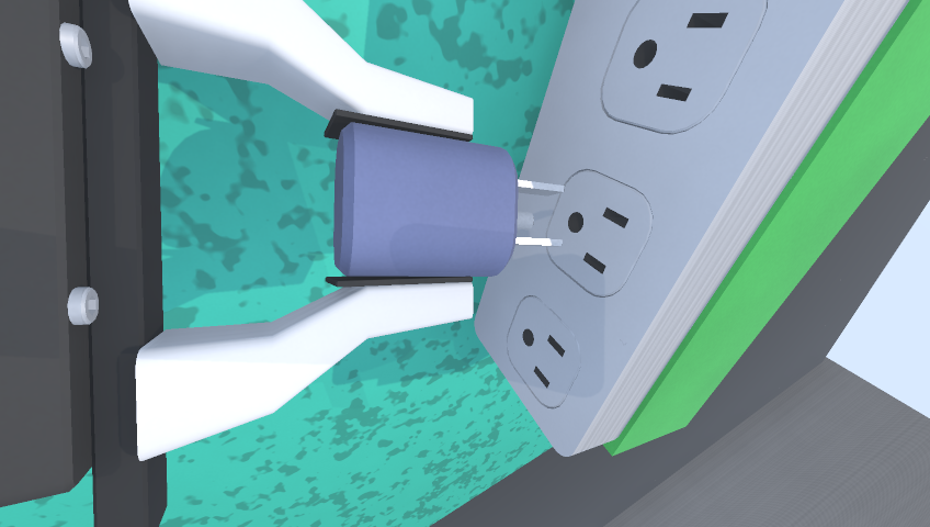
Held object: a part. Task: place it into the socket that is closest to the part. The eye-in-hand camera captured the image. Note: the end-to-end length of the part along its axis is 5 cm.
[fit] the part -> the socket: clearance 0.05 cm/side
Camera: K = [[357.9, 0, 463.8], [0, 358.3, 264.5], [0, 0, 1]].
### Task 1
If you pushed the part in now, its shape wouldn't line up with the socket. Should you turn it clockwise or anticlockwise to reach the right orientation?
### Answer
Turn it clockwise.
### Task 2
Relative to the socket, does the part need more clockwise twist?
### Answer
Yes.
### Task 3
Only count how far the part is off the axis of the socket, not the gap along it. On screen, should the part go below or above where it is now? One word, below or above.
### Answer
below
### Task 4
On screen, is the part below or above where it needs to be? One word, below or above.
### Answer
above
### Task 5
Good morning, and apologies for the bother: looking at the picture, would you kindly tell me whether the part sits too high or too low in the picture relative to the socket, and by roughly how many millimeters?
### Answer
Too high, by 2.6 mm
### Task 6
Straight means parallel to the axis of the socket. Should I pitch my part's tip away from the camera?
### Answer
Yes.
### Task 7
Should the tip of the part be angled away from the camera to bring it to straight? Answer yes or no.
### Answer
yes
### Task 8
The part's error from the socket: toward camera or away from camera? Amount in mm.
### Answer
Away from camera, 5.5 mm.
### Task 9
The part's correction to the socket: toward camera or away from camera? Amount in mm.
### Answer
Toward camera, 5.5 mm.
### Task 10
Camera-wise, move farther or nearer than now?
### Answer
Nearer
